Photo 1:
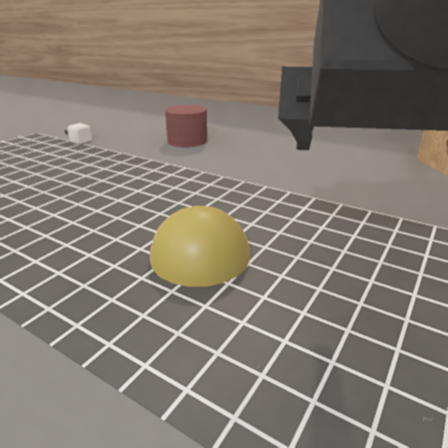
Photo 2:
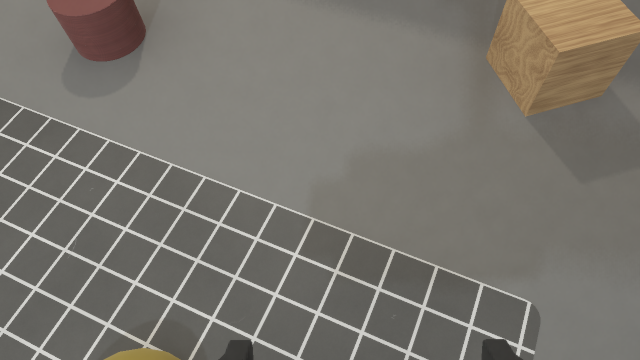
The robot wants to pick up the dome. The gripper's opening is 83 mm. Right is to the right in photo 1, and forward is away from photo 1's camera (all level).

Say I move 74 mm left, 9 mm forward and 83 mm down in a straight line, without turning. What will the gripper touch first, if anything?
The dome
